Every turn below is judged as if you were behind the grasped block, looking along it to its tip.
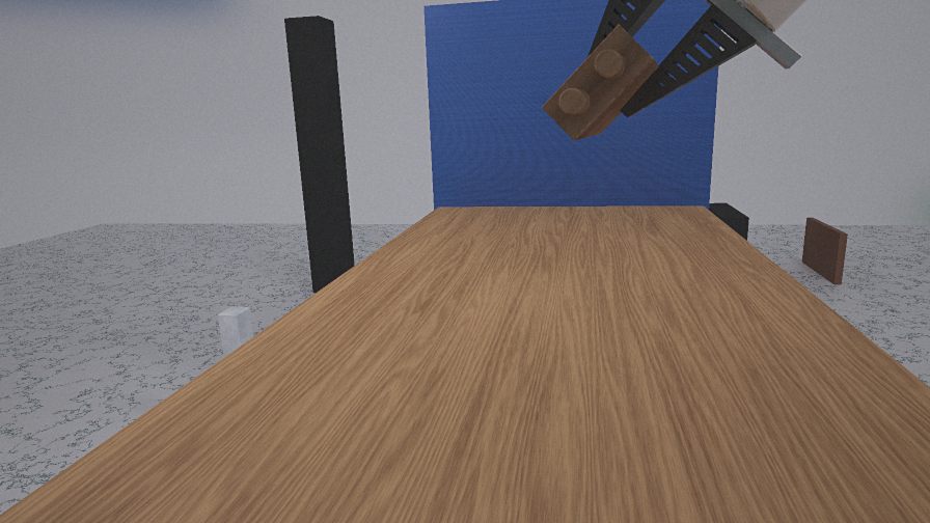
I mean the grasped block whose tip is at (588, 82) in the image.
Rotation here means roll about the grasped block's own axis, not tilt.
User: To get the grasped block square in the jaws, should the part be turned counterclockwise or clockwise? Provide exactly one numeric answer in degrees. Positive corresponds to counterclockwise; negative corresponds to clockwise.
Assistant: -3
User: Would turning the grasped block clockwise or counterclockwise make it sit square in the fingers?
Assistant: Clockwise
